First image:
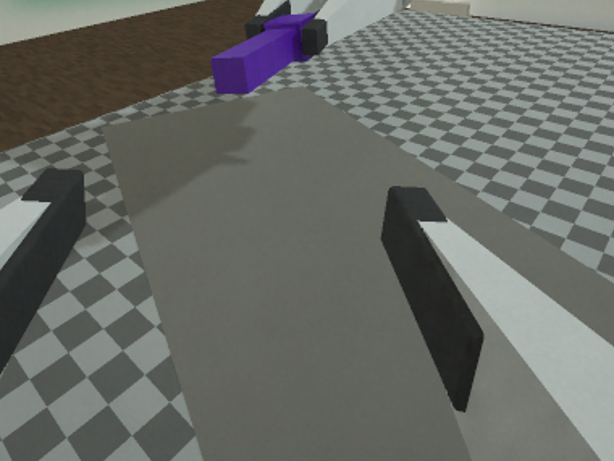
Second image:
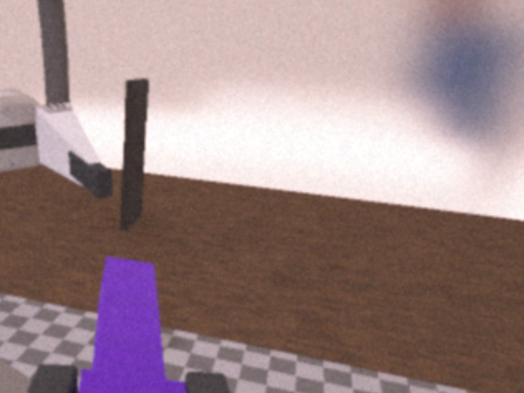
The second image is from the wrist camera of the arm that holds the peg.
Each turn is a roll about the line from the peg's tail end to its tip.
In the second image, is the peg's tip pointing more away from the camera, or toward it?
Away
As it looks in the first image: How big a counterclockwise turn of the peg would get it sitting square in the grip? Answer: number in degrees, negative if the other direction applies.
-7
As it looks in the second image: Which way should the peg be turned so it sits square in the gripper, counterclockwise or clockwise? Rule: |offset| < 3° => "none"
Counterclockwise
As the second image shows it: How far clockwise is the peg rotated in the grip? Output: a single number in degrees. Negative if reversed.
7
